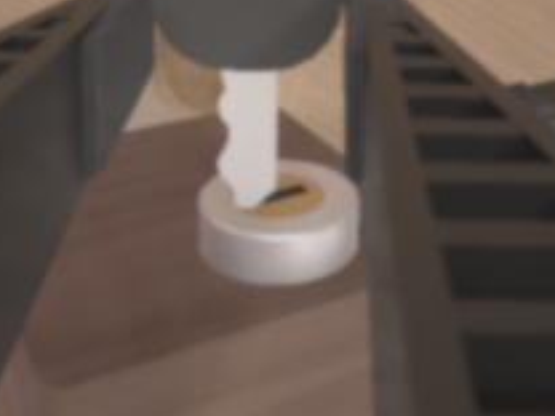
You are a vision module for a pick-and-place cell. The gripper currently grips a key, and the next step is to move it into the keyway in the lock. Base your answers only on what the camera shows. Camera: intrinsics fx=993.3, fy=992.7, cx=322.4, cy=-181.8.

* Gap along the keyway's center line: 3.0 mm
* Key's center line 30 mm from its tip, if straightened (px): (246, 4)
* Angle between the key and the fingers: 90 deg
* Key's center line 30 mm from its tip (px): (247, 4)
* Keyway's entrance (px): (278, 194)

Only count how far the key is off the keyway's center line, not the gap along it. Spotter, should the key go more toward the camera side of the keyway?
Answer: No
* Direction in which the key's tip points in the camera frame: [-0.02, 0.99, 0.10]
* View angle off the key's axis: 63 deg
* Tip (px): (245, 203)

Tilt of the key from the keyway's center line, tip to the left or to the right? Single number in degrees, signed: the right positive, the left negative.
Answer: 0
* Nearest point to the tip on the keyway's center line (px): (278, 176)

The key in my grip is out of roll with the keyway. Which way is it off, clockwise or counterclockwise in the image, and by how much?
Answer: Clockwise, by 30°.

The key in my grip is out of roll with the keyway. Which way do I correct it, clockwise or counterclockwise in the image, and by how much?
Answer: Counterclockwise, by 30°.
